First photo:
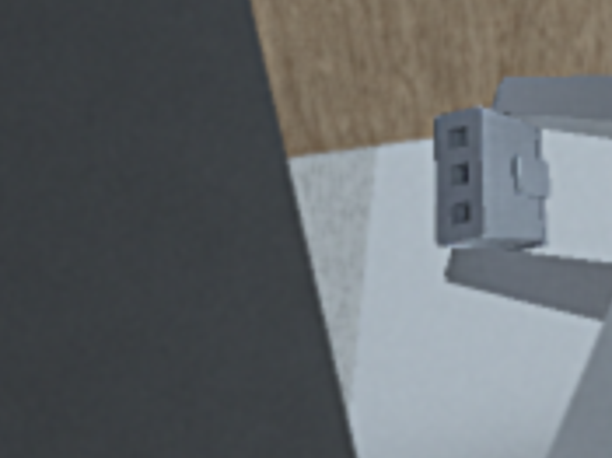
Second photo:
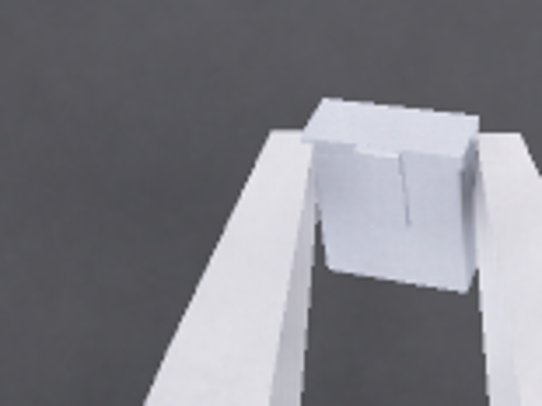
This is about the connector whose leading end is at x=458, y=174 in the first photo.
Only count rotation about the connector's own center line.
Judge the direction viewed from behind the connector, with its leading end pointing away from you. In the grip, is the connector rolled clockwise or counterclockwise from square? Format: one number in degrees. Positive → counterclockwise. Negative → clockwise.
-18

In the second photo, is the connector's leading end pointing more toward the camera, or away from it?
Away

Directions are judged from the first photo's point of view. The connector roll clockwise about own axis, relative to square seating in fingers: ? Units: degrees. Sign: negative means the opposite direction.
-18

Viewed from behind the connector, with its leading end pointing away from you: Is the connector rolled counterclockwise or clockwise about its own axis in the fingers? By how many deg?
Clockwise, 18 deg

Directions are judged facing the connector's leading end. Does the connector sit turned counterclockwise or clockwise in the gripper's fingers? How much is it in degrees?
Counterclockwise, 18 deg
